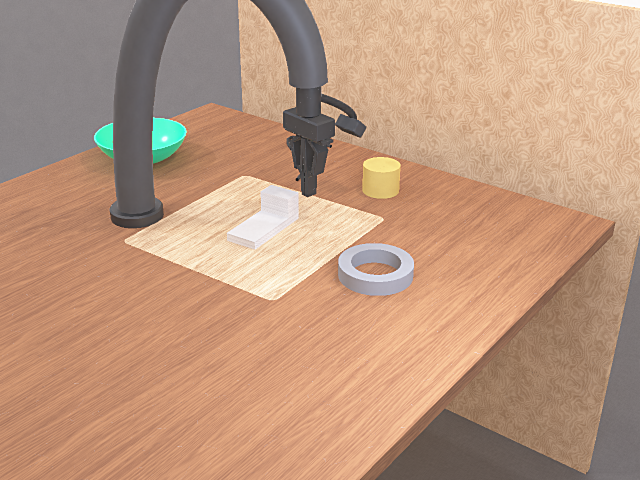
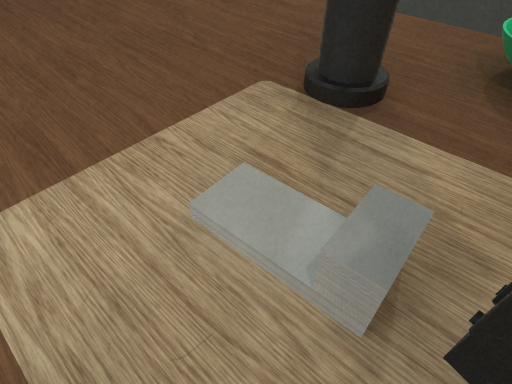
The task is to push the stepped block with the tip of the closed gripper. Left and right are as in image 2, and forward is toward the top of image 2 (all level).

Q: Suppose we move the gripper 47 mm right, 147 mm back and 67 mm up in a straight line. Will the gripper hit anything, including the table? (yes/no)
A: no
